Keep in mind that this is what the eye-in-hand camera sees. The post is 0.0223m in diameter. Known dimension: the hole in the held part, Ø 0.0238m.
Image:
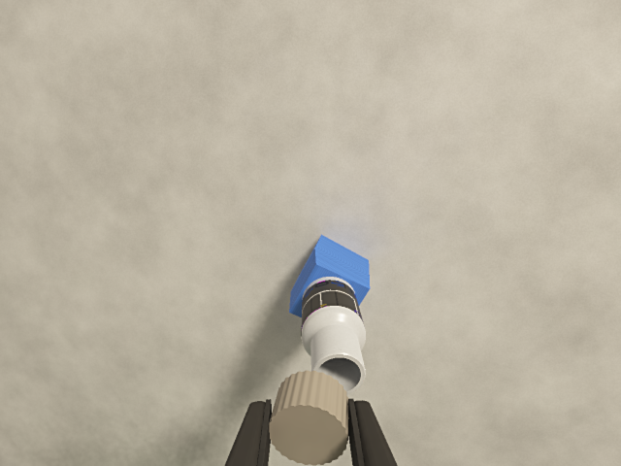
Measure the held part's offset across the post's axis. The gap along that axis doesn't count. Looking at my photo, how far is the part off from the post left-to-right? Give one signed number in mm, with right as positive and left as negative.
-10.9 mm

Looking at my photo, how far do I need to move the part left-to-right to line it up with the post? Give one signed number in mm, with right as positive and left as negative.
+10.9 mm

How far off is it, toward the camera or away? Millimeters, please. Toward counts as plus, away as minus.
-1.1 mm

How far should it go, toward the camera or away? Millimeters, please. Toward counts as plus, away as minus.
+1.1 mm

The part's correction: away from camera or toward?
Toward the camera.

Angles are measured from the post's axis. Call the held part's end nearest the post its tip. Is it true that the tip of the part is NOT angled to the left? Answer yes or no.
yes

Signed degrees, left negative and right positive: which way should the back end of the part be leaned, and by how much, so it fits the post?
+8.0°
